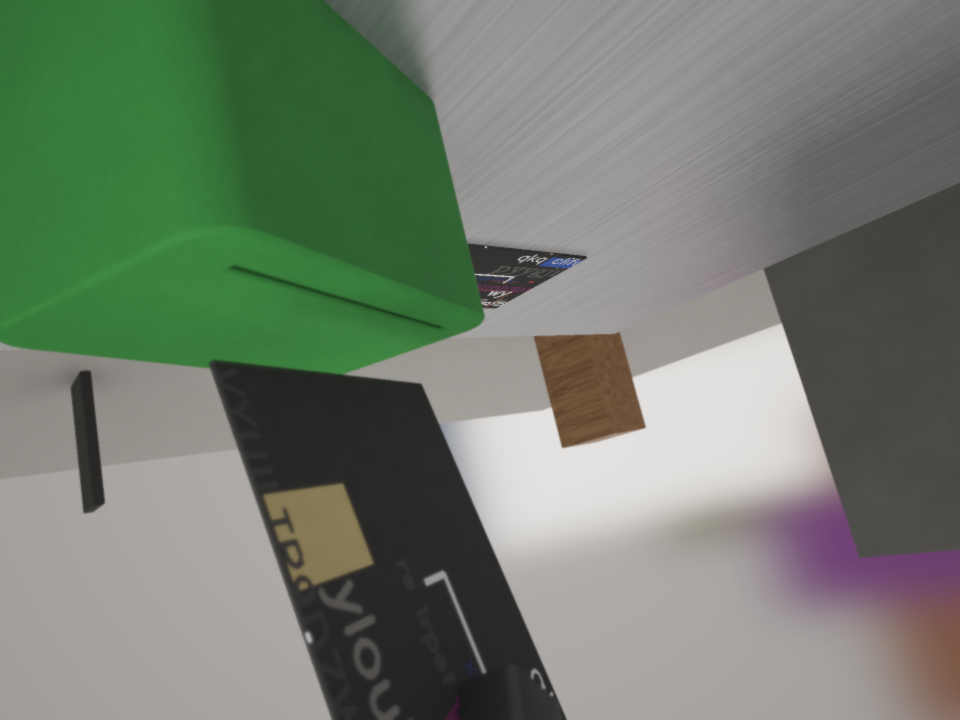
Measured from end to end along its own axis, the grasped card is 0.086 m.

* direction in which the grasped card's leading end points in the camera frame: [-0.41, -0.88, 0.25]
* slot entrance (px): [361, 306]
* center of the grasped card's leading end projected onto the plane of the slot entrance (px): [328, 319]

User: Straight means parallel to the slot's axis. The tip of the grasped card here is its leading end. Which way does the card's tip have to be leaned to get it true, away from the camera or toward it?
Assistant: Toward

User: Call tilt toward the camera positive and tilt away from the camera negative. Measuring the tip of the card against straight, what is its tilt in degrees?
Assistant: -5°

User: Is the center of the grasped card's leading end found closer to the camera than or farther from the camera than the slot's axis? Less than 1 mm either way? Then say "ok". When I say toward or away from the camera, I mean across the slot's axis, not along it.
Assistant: farther
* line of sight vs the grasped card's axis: 72°
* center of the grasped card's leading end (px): [339, 374]

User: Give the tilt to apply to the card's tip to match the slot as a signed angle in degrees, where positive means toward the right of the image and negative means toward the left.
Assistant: +11°

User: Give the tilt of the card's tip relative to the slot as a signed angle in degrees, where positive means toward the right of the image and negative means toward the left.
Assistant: -11°

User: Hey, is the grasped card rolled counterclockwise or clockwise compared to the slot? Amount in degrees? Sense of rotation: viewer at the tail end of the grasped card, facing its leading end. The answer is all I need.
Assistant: clockwise, 2°
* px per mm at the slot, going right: 6.5
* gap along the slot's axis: 9 mm
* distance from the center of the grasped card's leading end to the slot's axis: 7 mm
